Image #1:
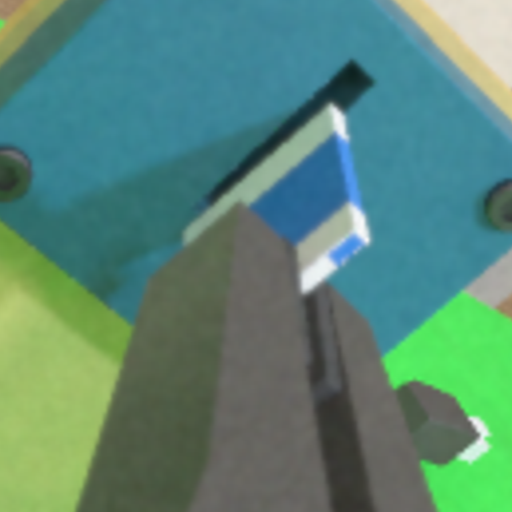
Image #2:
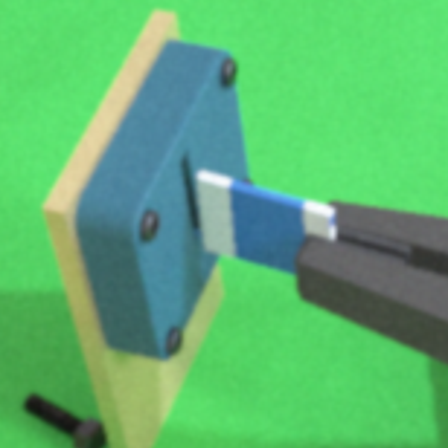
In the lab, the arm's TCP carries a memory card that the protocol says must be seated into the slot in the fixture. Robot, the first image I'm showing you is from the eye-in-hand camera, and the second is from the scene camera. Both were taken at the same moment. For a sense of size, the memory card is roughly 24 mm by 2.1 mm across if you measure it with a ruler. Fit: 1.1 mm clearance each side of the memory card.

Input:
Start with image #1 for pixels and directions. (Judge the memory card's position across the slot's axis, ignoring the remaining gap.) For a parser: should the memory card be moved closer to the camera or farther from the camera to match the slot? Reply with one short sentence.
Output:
It should be moved closer to the camera.
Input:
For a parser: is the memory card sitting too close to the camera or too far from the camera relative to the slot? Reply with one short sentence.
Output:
It is too far from the camera.
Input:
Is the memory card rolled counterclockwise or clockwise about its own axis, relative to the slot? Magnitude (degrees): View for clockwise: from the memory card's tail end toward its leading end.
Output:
clockwise, 1°
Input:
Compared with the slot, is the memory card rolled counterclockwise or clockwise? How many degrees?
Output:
clockwise, 1°
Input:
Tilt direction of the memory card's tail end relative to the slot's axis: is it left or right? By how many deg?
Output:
left, 4°
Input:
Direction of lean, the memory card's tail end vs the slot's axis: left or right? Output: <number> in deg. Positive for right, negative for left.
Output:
-4
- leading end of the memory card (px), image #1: (261,174)
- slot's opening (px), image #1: (283,146)
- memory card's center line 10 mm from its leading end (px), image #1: (265,211)
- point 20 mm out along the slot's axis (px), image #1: (305,223)
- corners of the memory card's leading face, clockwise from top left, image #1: (183,230), (330,103), (342,115), (195,241)
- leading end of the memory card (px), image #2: (202,211)
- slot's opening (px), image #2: (191,197)
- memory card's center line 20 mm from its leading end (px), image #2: (283,234)
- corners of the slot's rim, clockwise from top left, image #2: (187,149), (201,229), (195,242), (180,162)
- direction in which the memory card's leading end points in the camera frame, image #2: [-0.94, -0.29, 0.19]
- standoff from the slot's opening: 2.2 mm
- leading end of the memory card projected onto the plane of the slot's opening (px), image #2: (193,209)
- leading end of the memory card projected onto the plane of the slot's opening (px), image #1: (259,166)
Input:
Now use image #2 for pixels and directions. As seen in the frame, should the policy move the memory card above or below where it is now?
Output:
Above
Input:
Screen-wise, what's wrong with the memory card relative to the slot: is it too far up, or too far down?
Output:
It's too far down on the screen.
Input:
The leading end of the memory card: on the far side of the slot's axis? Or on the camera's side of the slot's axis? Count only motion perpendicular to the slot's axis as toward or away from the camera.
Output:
far side
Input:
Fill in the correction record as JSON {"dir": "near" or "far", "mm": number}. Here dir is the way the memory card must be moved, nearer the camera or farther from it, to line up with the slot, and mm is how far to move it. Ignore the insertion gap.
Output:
{"dir": "near", "mm": 2.7}
